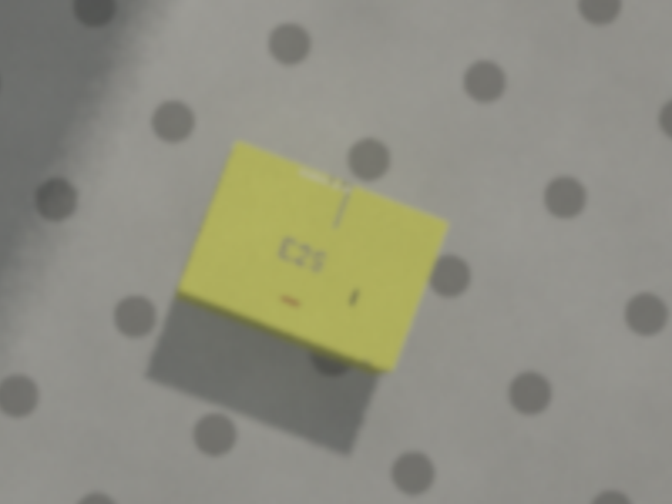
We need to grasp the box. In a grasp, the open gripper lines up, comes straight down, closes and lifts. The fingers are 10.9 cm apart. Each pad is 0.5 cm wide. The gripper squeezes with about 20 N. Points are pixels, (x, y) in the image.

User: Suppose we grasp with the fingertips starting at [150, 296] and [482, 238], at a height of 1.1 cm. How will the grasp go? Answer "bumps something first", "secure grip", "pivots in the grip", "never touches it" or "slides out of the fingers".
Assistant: secure grip
